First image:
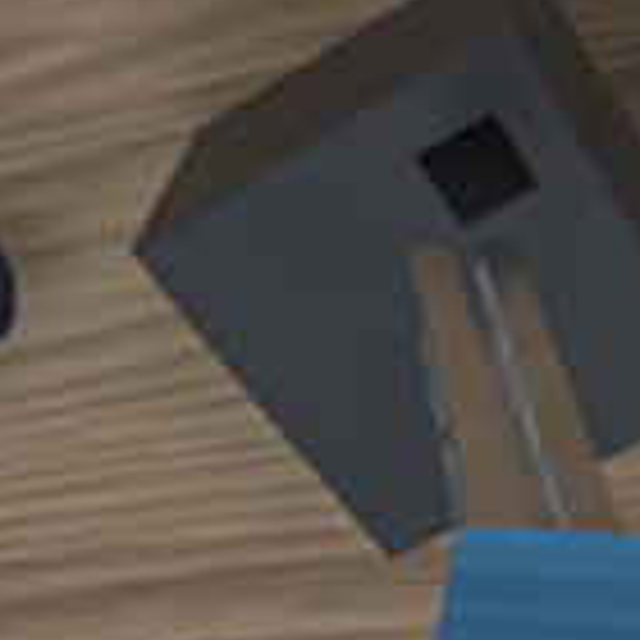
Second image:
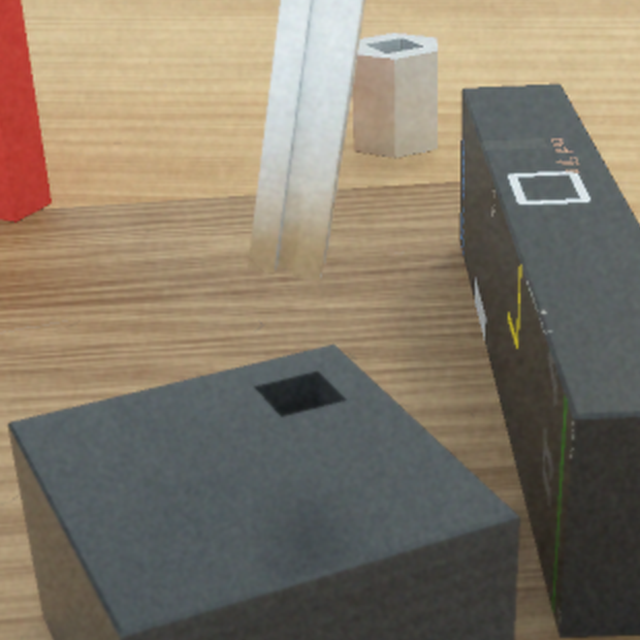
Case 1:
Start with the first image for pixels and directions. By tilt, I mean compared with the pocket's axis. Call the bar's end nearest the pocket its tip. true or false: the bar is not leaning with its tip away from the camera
false
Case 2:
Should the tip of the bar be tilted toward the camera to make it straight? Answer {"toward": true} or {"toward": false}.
{"toward": true}
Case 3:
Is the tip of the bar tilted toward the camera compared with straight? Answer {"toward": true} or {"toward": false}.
{"toward": false}
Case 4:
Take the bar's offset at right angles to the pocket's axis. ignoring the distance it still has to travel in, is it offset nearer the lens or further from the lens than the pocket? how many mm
further from the lens, 2.6 mm
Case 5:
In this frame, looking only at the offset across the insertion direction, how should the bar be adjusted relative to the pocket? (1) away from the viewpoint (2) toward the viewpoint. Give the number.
2
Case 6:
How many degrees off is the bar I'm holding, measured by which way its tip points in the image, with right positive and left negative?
-9.4°
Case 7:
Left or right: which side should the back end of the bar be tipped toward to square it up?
Left
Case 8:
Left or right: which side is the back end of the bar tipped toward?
Right
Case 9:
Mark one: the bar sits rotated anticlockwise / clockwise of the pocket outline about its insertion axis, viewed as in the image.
clockwise
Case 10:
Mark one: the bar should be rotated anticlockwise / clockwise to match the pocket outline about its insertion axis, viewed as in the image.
anticlockwise
